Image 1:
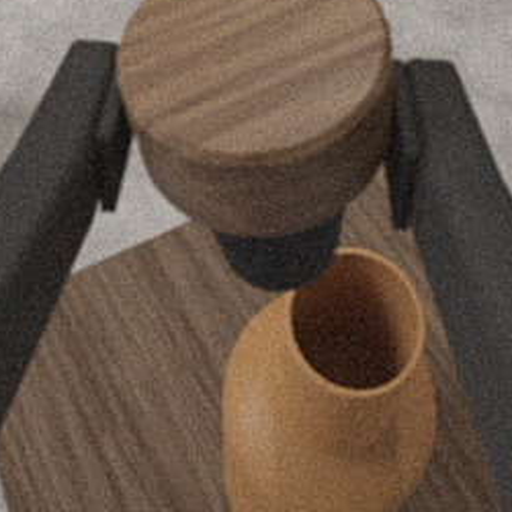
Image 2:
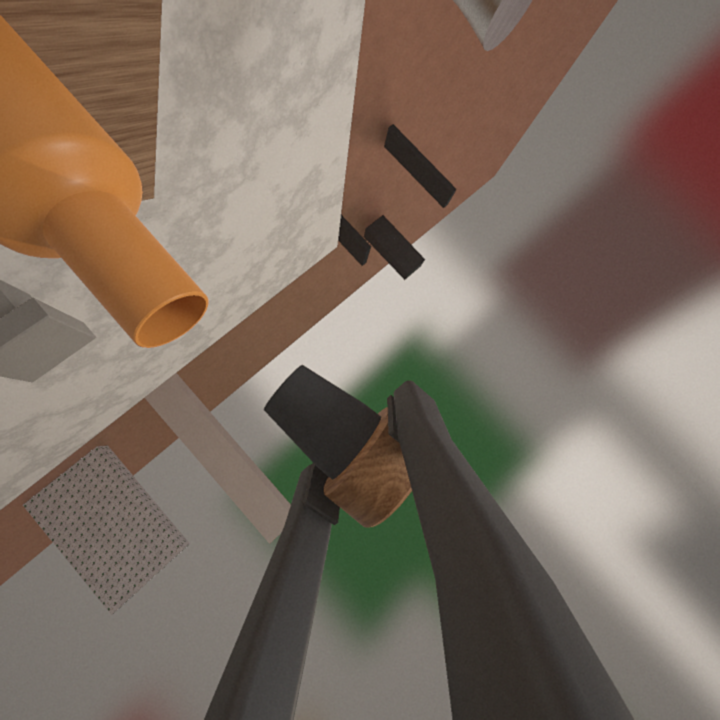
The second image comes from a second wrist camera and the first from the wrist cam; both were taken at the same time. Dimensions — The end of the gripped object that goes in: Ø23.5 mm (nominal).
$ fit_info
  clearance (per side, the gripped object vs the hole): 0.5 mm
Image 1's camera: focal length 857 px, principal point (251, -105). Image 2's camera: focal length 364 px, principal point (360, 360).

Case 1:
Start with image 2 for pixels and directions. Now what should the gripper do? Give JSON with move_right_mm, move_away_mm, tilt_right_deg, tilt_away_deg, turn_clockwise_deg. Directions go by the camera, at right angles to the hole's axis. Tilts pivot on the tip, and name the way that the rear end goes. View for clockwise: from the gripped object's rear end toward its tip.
{"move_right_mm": -11.9, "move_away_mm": 10.8, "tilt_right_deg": -9, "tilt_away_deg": -1, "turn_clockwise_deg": 0}
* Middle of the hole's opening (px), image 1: (354, 318)
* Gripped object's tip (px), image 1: (279, 233)
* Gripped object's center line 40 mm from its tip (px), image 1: (256, 66)
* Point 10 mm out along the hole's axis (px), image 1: (360, 299)
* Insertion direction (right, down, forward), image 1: [-0.02, 0.69, 0.72]
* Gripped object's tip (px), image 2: (283, 387)
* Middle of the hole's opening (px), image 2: (174, 321)
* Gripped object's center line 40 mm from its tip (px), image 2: (384, 470)
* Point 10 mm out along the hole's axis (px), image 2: (193, 343)
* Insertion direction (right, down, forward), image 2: [-0.67, -0.74, 0.06]
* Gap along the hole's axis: 42 mm
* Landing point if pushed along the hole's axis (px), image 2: (194, 287)
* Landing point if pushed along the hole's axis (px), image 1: (270, 324)

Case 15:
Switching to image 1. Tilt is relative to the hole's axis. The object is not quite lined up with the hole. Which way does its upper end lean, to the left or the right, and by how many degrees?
To the left, 8°

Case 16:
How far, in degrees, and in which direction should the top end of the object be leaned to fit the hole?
8° to the right
